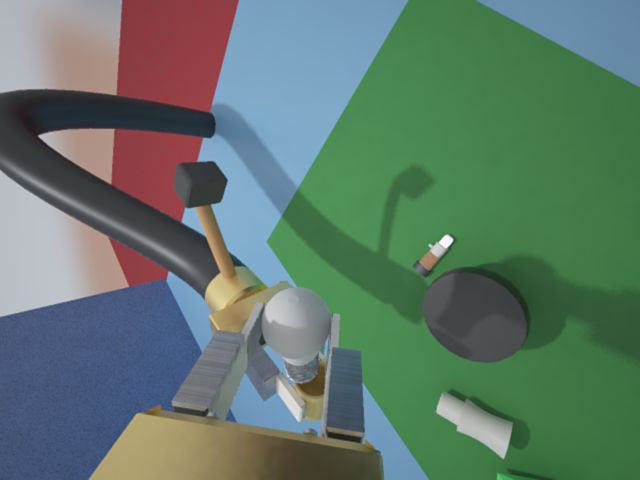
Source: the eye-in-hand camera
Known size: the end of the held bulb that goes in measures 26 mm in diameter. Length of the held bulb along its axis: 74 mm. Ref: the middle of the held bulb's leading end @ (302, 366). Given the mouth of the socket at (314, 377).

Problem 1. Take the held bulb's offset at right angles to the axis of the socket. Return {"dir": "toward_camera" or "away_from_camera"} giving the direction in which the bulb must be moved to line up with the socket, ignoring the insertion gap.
{"dir": "toward_camera"}
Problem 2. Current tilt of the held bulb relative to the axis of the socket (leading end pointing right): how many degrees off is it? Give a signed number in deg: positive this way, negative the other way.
6
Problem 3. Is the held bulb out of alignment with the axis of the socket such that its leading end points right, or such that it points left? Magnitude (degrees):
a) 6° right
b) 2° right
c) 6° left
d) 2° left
a
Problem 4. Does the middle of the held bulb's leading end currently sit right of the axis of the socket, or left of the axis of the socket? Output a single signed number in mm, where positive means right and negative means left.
-10
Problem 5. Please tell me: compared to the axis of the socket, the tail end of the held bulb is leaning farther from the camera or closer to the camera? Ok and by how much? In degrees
Closer, 7°
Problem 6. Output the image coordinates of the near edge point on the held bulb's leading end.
(300, 382)
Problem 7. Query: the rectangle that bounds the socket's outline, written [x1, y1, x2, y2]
[296, 361, 333, 396]
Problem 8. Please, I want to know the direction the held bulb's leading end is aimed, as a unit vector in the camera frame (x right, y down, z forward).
[0.03, 0.80, 0.60]
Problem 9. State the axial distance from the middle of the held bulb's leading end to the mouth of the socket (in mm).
8 mm
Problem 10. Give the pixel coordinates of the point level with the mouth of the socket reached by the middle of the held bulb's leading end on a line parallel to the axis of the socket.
(301, 372)
